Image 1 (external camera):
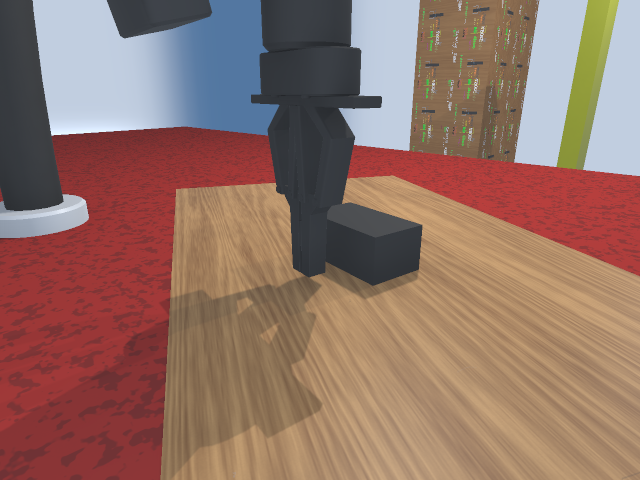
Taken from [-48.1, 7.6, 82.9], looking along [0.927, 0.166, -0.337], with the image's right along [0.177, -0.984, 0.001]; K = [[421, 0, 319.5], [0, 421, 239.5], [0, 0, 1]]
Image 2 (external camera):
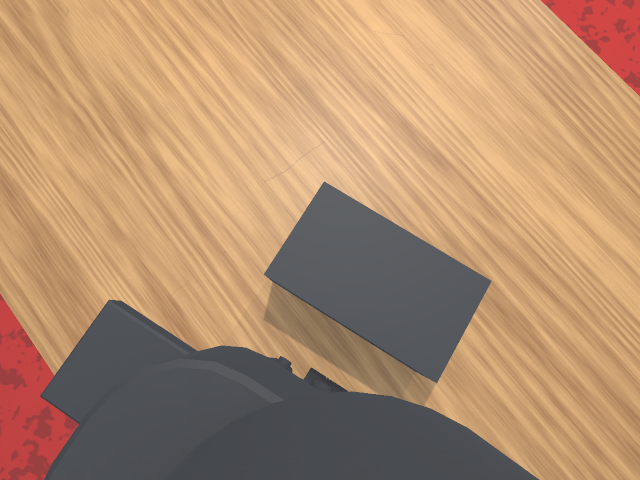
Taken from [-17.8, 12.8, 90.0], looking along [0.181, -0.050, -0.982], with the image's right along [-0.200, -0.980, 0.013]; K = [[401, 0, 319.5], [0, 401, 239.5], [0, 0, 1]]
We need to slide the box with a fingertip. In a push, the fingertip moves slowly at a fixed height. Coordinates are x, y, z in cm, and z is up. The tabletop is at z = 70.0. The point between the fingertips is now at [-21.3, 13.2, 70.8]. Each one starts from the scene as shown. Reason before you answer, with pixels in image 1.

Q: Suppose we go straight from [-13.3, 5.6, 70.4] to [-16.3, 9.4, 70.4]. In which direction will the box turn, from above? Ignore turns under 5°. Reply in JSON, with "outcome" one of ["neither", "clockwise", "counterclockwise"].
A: Center of mass: [360, 239]
Path: [413, 243] to [367, 253]
Looking along the push, its line passes 0.1 cm right of the center of mass.
That leaves almost no lever to turn it.
Answer: {"outcome": "neither"}

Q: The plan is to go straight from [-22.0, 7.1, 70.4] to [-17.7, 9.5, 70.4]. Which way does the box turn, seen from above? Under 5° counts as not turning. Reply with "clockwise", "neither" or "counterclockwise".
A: Center of mass: [360, 239]
Path: [395, 286] to [364, 260]
The line of the push goes through the center of mass.
That leaves almost no lever to turn it.
Answer: neither

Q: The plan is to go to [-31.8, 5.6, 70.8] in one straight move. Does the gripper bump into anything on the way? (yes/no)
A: Path of the gripper's tip: [308, 270] to [427, 376]
Height above the table: 0.8 cm to 0.8 cm
Nothing is in the way.
Answer: no
